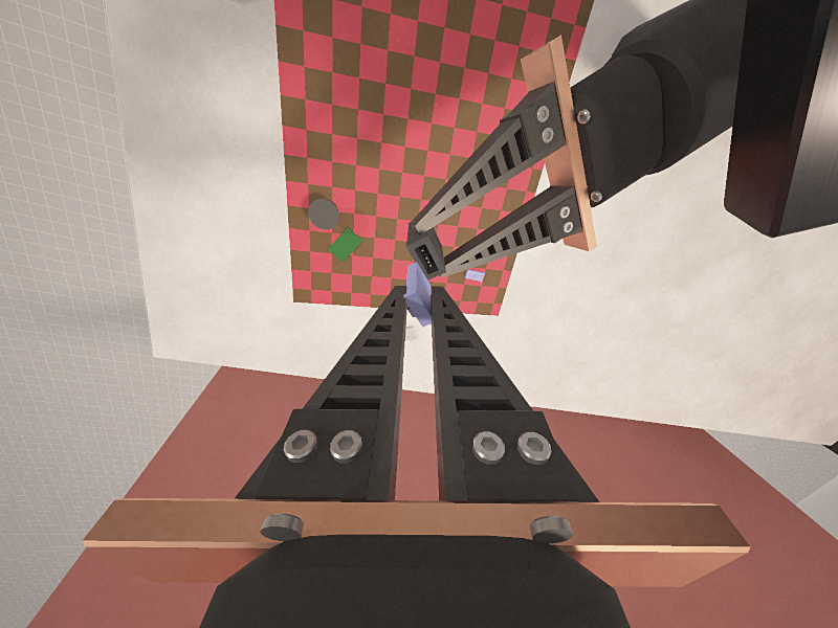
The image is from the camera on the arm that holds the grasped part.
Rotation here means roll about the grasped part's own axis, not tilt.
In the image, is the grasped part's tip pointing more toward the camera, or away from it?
away

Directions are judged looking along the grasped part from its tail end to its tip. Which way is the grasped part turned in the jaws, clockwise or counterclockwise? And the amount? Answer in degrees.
counterclockwise, 29°
